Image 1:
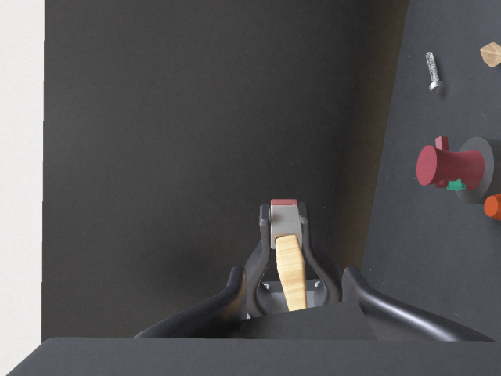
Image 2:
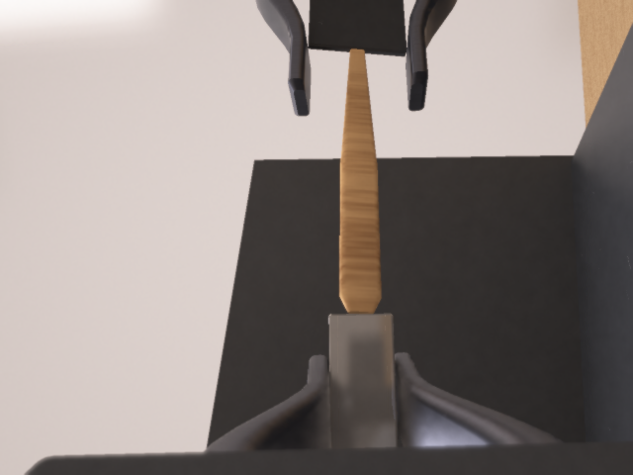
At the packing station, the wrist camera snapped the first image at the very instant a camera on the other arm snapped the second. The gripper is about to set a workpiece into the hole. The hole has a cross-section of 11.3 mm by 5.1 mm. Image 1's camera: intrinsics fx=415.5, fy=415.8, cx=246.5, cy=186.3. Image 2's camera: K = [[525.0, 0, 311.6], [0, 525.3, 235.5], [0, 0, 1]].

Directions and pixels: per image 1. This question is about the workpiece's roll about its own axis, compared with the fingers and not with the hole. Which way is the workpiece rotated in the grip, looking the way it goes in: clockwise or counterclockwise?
counterclockwise
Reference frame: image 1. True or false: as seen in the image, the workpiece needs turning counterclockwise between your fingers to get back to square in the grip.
False
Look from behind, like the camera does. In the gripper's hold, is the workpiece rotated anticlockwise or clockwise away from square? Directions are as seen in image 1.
It's rotated anticlockwise by 11 degrees.
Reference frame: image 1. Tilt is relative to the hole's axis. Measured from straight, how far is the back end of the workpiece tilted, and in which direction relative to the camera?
12°, toward the camera
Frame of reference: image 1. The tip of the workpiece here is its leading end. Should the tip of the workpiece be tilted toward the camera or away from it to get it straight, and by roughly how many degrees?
Toward the camera, 12°
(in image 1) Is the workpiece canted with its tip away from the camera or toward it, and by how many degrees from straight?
Tip away from the camera, 12°
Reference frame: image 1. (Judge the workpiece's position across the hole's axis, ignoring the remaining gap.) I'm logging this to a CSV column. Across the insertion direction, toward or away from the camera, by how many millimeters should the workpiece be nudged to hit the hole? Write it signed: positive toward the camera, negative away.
-1.7
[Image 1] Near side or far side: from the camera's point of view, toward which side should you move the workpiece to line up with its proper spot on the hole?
Far side
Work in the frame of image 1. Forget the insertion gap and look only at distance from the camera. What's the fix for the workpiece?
Move it away from the camera.
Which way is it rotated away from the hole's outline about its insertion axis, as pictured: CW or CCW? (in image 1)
CCW
